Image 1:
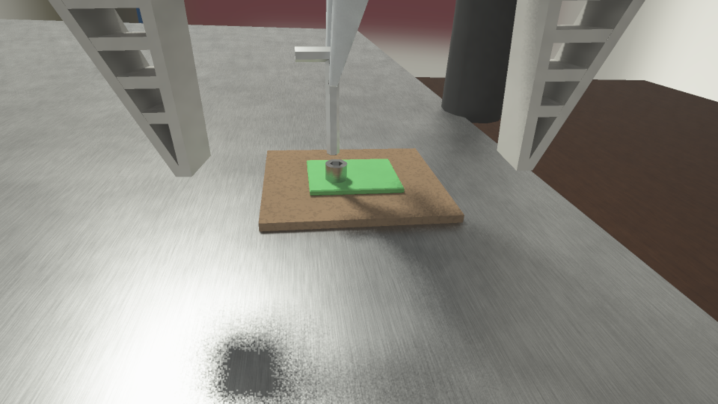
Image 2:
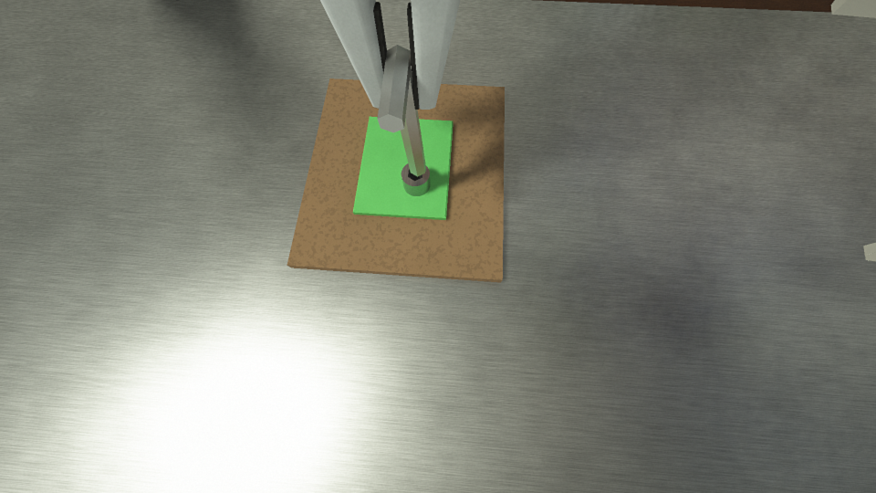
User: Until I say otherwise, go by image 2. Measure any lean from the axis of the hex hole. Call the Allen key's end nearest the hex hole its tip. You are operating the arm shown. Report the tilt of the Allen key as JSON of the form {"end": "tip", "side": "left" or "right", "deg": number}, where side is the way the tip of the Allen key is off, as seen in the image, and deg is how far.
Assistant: {"end": "tip", "side": "right", "deg": 2}

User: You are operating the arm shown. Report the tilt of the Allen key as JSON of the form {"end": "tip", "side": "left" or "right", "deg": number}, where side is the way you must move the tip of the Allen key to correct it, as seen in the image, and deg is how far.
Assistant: {"end": "tip", "side": "left", "deg": 2}

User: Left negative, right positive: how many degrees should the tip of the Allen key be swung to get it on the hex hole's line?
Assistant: -2°

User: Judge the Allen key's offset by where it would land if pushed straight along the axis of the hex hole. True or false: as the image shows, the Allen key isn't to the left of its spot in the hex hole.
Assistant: True

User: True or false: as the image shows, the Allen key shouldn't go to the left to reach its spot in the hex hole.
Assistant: False

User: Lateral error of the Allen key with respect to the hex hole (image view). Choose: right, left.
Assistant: Right

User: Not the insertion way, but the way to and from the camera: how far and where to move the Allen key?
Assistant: 3 mm farther from the camera

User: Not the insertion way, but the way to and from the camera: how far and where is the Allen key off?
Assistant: 3 mm too close to the camera

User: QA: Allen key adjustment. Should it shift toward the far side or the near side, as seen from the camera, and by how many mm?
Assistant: Far side, 3 mm
